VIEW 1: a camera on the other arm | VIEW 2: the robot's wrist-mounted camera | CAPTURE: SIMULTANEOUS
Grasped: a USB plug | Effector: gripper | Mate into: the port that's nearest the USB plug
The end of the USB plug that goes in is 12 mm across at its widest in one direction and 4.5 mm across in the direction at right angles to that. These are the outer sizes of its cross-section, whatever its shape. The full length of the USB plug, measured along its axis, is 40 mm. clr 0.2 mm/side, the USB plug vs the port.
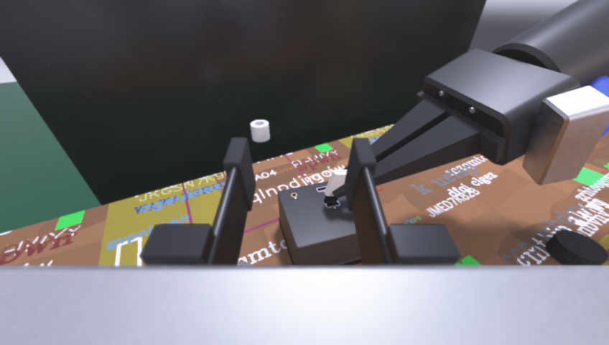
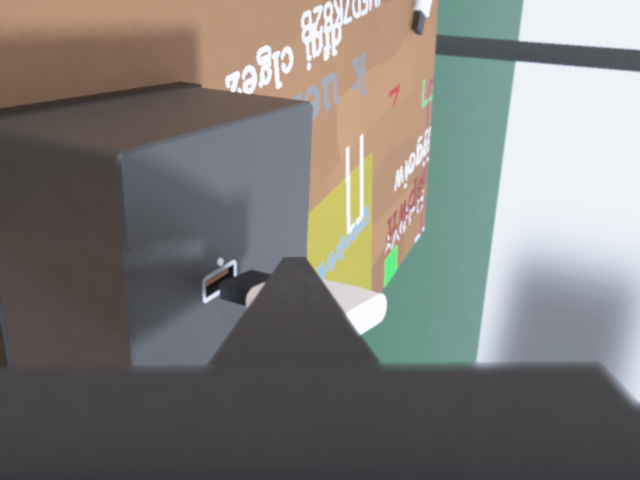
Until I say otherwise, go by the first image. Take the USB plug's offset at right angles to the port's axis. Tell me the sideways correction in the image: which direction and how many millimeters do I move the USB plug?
Right, 3.1 mm

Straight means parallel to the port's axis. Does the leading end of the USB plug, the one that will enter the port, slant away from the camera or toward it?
away

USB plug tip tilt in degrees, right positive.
-12.9

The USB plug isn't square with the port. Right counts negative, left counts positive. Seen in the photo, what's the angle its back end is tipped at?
-12.9°

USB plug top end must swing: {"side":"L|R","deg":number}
{"side":"L","deg":12.9}
